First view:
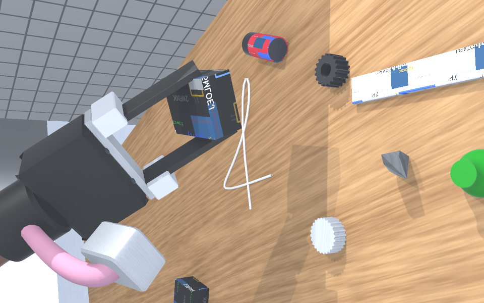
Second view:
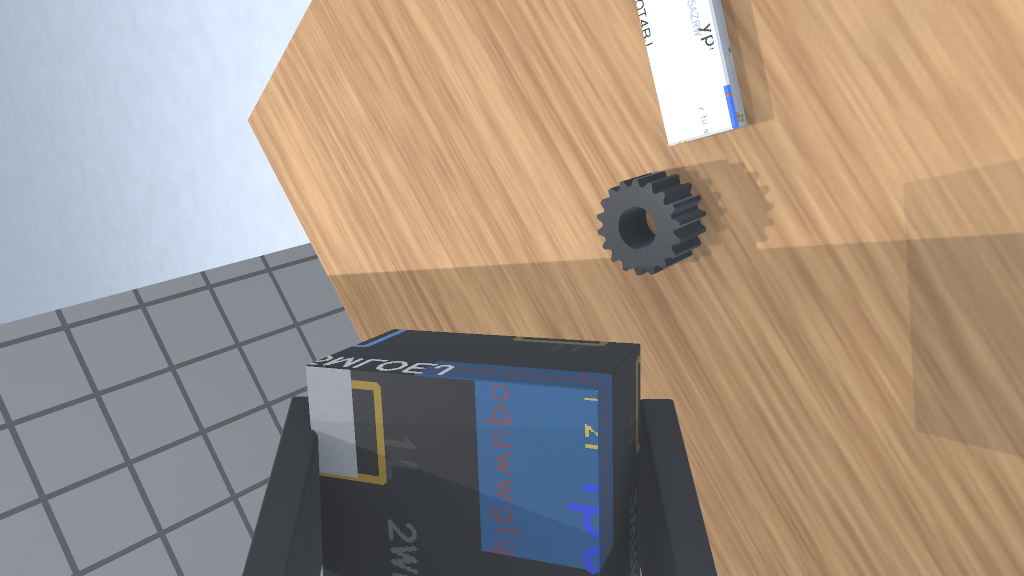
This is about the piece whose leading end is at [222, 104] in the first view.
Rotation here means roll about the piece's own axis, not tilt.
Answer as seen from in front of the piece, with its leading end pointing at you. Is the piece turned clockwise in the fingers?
Yes

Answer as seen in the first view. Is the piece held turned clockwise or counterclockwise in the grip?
Clockwise

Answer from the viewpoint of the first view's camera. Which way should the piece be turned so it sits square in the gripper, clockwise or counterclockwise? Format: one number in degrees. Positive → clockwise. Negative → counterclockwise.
-24

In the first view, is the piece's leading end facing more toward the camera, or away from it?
Toward
